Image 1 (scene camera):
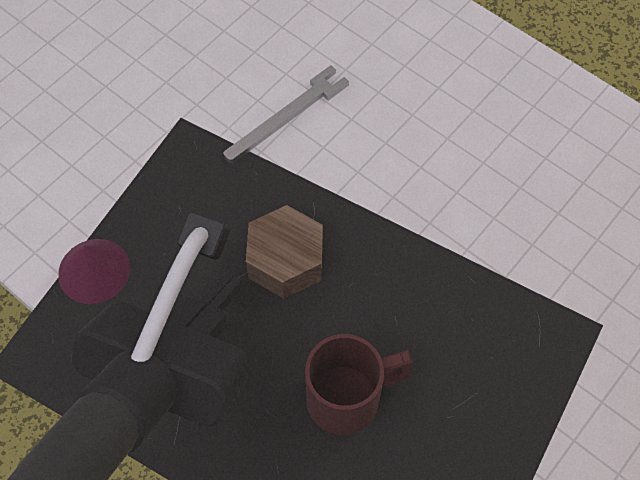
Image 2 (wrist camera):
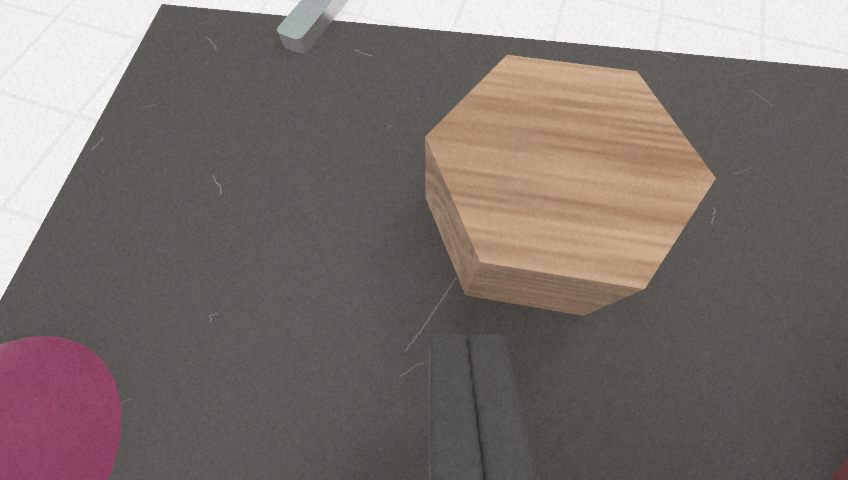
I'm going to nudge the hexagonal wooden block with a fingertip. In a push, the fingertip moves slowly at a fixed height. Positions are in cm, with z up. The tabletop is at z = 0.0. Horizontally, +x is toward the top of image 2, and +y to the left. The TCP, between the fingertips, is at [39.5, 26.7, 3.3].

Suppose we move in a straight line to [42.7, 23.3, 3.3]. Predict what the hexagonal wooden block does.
It slides, and turns counterclockwise by about 15° (seen from above).
